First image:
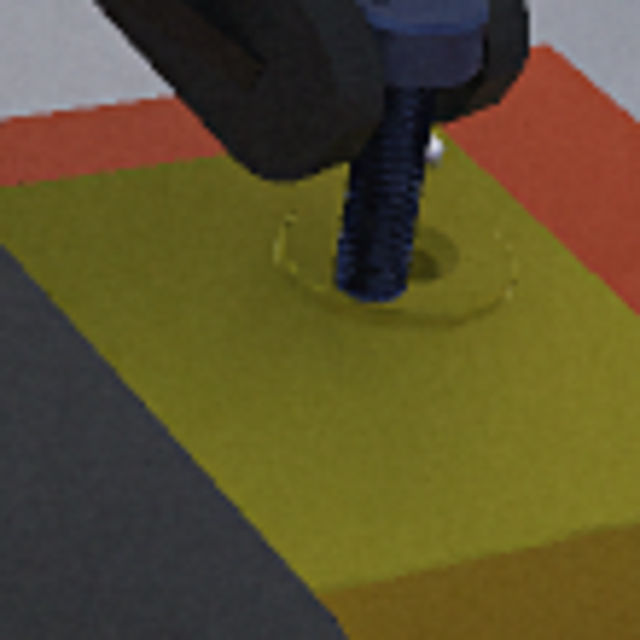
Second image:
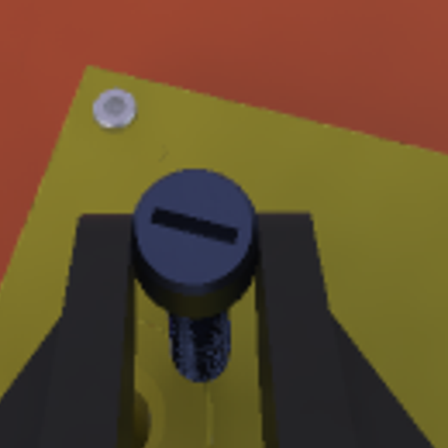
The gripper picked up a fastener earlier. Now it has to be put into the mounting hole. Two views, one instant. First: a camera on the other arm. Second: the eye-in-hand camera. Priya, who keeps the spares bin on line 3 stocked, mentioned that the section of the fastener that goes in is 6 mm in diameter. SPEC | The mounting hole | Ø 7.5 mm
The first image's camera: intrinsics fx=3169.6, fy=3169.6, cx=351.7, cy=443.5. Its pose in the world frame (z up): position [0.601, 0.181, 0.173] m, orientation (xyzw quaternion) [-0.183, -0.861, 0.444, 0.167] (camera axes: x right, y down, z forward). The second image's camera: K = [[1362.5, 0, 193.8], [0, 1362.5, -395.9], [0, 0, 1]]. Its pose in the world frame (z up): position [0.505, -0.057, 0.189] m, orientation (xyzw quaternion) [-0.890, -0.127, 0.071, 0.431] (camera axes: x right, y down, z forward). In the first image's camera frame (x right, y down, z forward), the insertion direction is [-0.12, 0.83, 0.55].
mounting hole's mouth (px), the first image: (397, 249)
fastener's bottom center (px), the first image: (369, 285)
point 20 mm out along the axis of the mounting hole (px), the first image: (431, 28)
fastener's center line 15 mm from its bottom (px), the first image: (395, 115)
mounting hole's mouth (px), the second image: (112, 417)
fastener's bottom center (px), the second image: (201, 352)
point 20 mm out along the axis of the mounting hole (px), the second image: (100, 323)
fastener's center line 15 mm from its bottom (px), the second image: (197, 281)
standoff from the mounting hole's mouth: 0.002 m
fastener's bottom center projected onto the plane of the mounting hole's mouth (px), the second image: (201, 362)
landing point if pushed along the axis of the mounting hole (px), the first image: (365, 308)
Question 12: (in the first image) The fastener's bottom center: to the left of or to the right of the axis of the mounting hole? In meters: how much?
0.002 m left
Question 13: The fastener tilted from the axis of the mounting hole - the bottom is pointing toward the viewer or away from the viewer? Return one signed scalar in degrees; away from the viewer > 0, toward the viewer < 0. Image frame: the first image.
-1
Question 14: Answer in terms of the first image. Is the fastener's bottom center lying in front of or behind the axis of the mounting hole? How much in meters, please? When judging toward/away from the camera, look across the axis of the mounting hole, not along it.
0.010 m in front
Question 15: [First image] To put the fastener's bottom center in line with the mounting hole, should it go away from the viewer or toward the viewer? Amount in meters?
0.010 m away
